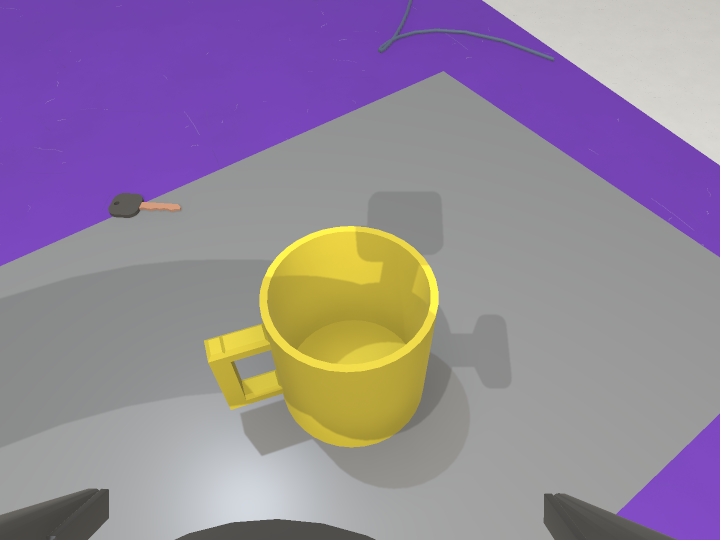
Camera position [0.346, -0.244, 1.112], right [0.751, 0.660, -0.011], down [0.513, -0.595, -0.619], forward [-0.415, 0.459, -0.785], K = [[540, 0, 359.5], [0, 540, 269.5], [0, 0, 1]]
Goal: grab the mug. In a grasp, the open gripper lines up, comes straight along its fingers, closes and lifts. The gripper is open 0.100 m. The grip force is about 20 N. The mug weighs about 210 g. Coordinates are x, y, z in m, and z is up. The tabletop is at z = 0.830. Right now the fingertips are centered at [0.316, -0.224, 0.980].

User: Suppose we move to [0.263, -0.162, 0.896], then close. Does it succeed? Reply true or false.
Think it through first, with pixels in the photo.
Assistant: Open fingertips: [234, 364] and [458, 366]
Their height above the table: 0.066 m
Way in: a finger hits the mug at [223, 358].
Answer: false

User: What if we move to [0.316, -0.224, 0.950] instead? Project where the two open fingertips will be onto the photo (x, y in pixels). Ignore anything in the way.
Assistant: [150, 533] and [515, 537]

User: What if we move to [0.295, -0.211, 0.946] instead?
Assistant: [149, 453] and [473, 456]
